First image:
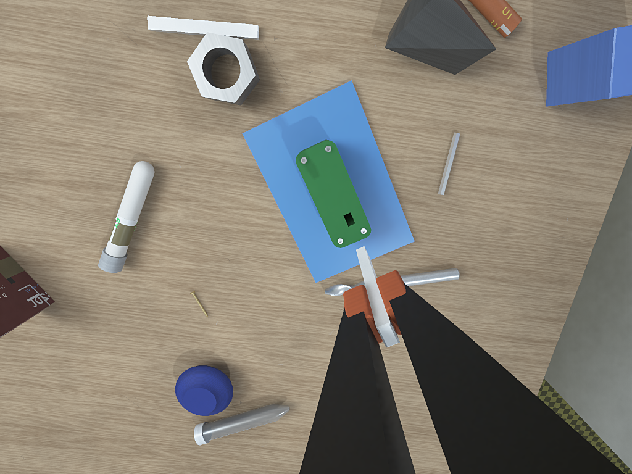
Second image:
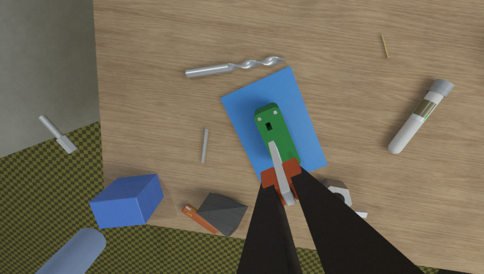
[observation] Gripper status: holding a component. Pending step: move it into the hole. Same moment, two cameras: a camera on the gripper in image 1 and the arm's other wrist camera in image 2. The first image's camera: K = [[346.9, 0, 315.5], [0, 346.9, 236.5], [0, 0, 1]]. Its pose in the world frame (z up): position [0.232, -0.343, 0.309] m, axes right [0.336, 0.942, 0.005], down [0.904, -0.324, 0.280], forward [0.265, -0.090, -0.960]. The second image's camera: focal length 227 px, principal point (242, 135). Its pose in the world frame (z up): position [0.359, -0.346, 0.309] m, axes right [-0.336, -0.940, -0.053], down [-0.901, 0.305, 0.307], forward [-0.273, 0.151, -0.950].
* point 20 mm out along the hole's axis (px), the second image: (269, 132)
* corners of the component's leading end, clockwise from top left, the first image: (357, 250), (363, 247), (369, 258), (362, 261)
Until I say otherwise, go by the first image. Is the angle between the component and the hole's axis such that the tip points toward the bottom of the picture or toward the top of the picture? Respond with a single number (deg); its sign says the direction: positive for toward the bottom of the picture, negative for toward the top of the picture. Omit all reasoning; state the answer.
-1
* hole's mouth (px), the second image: (268, 126)
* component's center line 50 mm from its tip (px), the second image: (281, 175)
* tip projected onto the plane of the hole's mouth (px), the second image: (268, 124)
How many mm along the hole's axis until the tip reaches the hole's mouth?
Unclear from this far: roughly 49 to 74 mm. A closer look would help.
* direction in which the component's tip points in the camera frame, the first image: [0.02, -0.29, 0.96]
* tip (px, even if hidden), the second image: (272, 145)
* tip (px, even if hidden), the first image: (363, 254)
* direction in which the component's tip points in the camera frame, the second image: [0.02, -0.29, 0.96]
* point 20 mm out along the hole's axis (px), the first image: (352, 226)
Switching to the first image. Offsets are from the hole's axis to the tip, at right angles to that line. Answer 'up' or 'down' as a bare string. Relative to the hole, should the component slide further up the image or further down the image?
up
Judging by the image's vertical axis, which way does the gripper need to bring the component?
Up
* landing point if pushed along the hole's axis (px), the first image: (350, 223)
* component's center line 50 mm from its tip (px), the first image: (377, 299)
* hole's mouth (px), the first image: (349, 219)
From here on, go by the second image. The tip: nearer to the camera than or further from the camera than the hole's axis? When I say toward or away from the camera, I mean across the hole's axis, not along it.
nearer
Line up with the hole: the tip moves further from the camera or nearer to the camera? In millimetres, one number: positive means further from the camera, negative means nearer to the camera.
2.8
